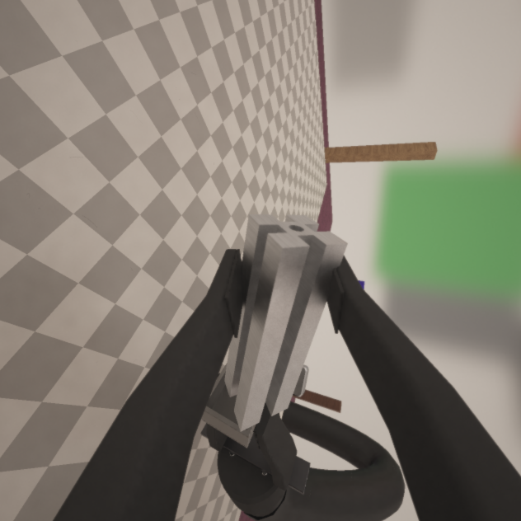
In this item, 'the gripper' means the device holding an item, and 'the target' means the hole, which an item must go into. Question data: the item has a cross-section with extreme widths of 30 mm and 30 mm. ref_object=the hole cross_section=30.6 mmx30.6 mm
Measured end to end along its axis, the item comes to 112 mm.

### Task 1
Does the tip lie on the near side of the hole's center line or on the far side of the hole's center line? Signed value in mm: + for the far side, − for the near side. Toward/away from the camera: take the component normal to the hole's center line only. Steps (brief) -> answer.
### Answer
Tip at (255, 394), hole at (238, 392)
Gap along the axis ≈ 15.5 mm
Pushed straight in, it lands at (253, 403)
Its miss has a component of 10.9 px to the near side
Scale that way ≈ 1.71 px/mm
Offset = 10.9 / 1.71 = 6.4 mm
Final answer: -6.4

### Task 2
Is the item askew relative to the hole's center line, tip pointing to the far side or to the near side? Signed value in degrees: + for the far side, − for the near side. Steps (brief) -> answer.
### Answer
If it were straight, the item would be seen about 20° from end-on
It's seen about 31° from end-on
Its rear end leans 31 - 20 = 11° to the far side, so its tip points to the near side
Final answer: -11

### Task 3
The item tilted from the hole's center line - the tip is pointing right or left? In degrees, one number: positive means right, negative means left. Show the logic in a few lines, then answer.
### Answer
Tip at (255, 394)
50 mm back along its center line: (269, 336)
If it were straight, that would be at (260, 352)
The difference has a component of 8.7 px right
At about 1.97 px/mm, that's 8.7 / 1.97 = 4.4 mm
Its rear end leans asin(4.4 / 50) = 5° that way, so its tip points left
Final answer: -5

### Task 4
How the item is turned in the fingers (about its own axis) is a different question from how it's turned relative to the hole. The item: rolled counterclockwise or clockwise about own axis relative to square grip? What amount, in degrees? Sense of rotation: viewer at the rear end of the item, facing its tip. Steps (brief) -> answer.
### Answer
Across its tip, its midline runs from (231, 403) to (276, 385)
Square in the fingers, that would run from (230, 391) to (278, 396)
So it's rolled about 28° counterclockwise
Final answer: Counterclockwise, 28 degrees
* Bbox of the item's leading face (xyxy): [224, 365, 287, 431]
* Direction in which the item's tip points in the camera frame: [-0.20, 0.88, 0.42]
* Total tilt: 11 degrees
